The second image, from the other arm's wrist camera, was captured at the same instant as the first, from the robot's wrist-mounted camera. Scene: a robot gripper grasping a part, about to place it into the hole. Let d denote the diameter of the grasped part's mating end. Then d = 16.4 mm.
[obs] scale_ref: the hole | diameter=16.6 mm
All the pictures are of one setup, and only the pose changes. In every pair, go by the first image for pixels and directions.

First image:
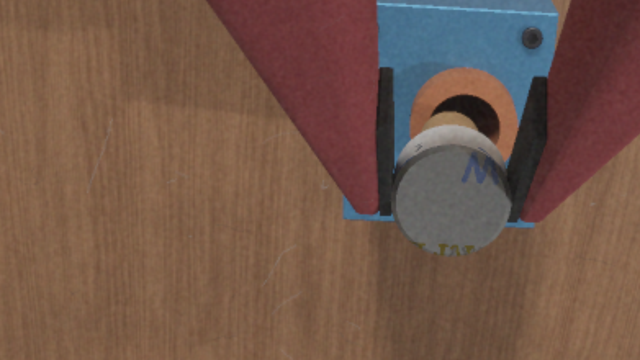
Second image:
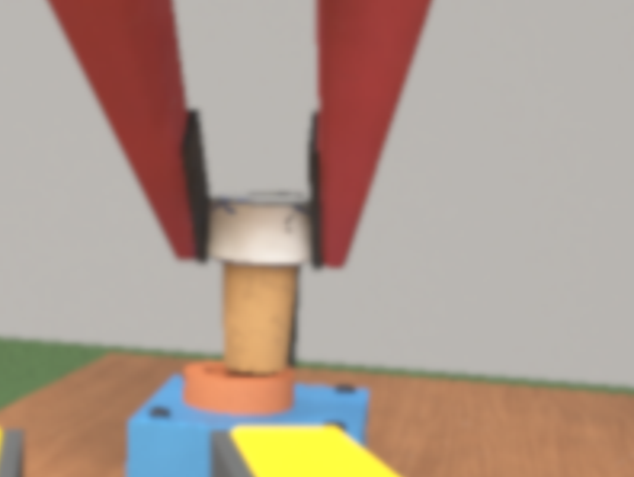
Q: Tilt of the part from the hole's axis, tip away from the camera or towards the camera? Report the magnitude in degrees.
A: 2.1° away
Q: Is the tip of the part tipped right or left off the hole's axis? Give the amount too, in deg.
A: 0.3° right
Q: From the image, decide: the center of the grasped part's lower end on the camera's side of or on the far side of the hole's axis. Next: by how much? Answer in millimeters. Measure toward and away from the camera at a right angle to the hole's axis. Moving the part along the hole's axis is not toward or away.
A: 2.1 mm to the far side
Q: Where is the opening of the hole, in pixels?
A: (464, 129)
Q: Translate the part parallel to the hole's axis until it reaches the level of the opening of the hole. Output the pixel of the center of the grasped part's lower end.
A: (449, 139)

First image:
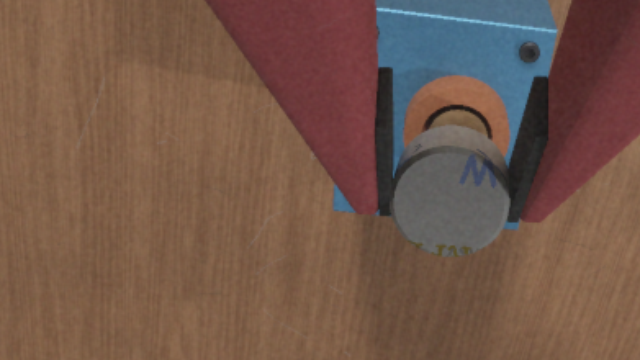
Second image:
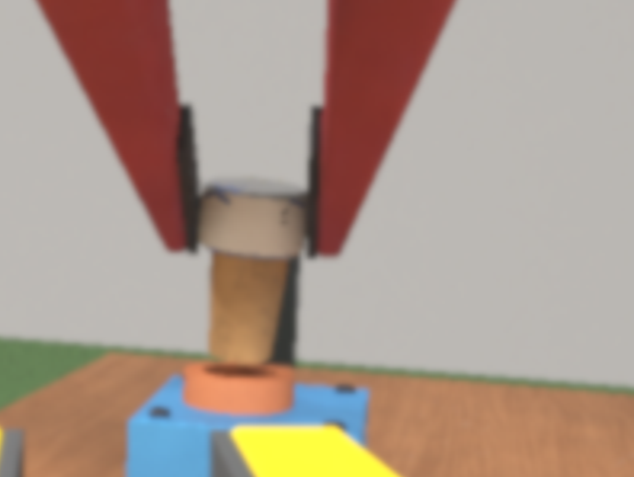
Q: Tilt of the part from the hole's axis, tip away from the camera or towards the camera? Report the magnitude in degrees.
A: 6.8° away
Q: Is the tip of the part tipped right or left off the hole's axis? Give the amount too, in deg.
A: 3.1° right
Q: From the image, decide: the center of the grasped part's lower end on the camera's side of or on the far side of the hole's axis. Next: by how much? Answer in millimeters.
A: 1.7 mm to the camera's side
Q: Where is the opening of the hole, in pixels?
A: (456, 137)
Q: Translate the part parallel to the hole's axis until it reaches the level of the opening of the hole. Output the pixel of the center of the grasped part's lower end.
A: (457, 131)

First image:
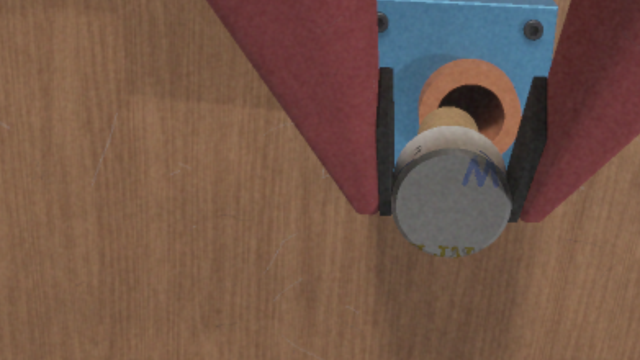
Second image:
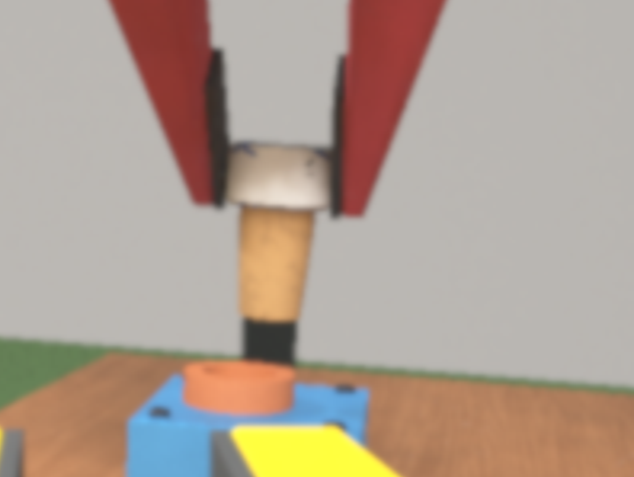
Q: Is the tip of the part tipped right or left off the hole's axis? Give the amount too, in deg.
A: 2.2° right
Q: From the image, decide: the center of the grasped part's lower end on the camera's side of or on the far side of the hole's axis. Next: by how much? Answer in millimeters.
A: 1.4 mm to the camera's side
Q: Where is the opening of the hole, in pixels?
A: (470, 117)
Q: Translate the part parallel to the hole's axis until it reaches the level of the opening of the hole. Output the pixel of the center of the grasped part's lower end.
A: (445, 116)

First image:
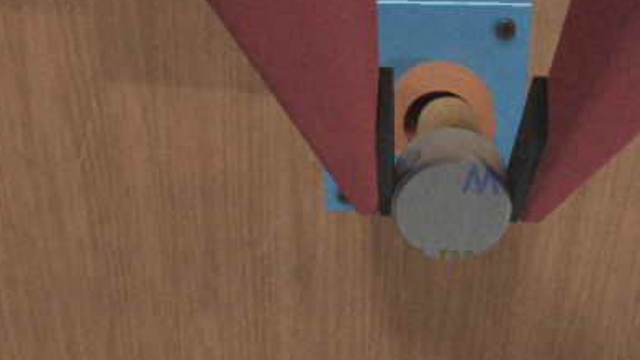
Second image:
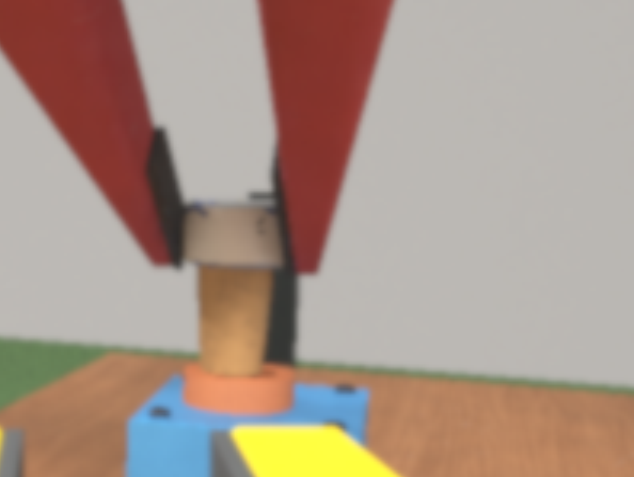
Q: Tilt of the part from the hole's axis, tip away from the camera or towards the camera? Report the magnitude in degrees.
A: 0.0°
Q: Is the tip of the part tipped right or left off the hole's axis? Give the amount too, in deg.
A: 0.0°
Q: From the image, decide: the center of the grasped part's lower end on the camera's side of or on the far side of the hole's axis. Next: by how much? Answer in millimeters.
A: 0.0 mm
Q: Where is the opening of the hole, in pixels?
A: (439, 125)
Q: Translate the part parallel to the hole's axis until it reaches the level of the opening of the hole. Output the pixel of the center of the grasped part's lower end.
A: (448, 125)

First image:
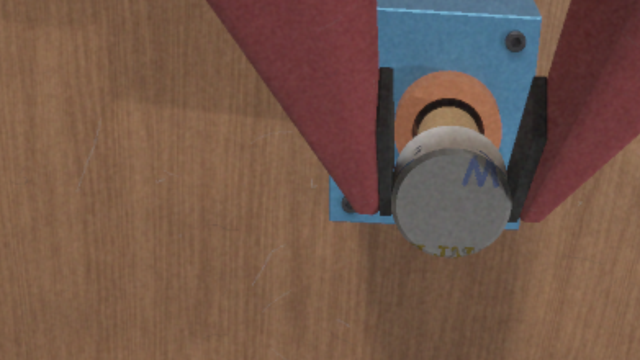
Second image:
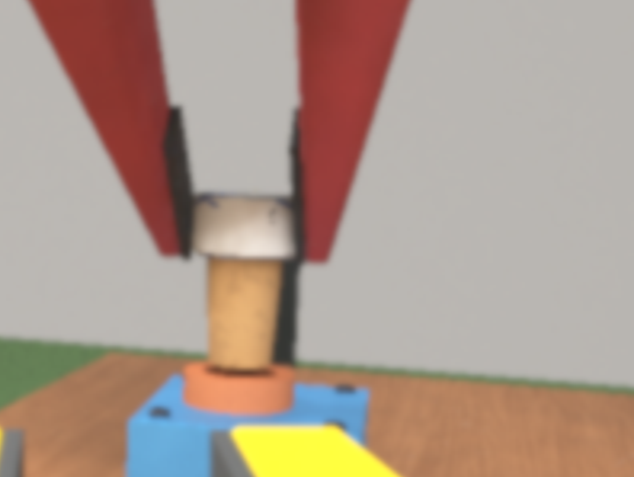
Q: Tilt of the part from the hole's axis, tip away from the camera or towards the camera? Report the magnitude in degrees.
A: 0.0°
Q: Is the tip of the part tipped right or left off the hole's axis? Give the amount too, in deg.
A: 0.0°
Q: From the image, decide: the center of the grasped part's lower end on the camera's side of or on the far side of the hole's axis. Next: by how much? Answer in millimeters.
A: 0.0 mm
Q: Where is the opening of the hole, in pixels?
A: (448, 132)
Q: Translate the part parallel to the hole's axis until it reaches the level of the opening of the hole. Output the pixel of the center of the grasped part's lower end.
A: (448, 132)

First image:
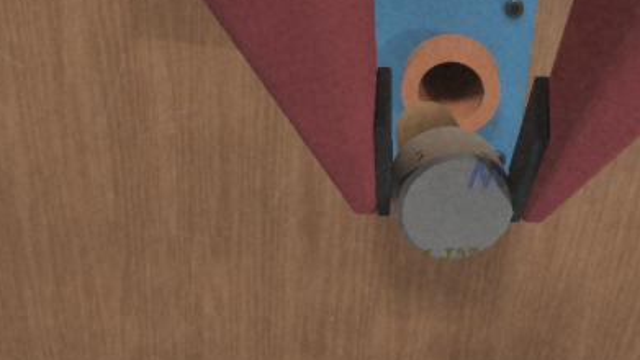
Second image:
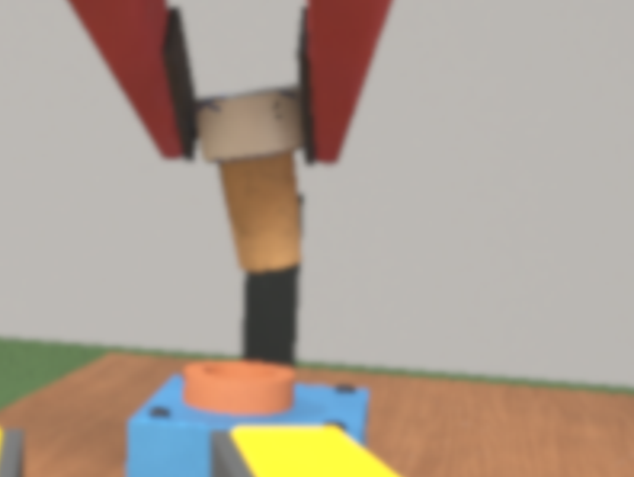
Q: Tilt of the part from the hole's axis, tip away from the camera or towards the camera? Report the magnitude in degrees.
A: 4.5° away
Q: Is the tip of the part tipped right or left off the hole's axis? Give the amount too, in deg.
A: 9.9° left
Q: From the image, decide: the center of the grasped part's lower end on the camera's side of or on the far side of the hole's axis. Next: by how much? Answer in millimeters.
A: 2.7 mm to the camera's side
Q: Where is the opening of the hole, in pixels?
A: (450, 92)
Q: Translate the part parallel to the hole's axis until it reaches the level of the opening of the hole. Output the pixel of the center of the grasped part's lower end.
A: (426, 82)
